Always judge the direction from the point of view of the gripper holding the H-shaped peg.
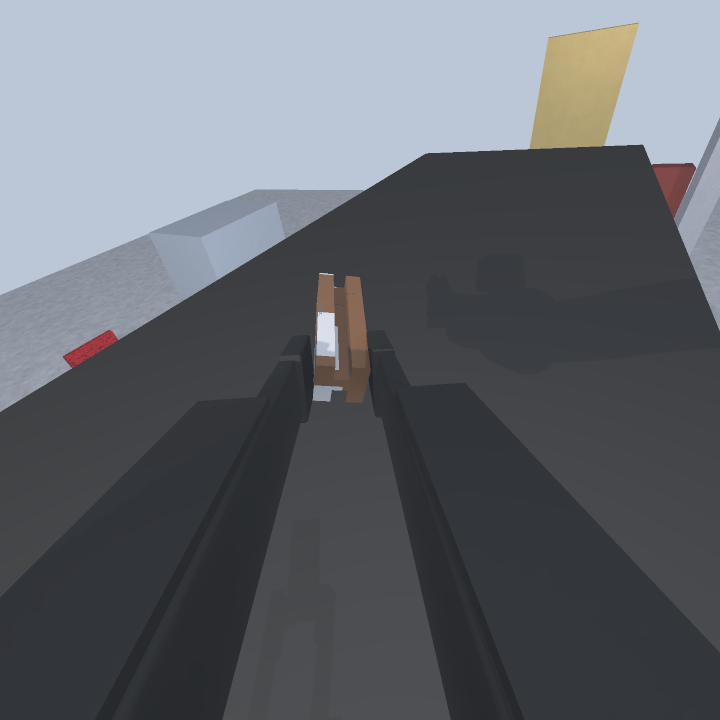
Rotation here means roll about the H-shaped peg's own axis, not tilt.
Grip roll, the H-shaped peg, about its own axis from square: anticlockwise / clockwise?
Clockwise
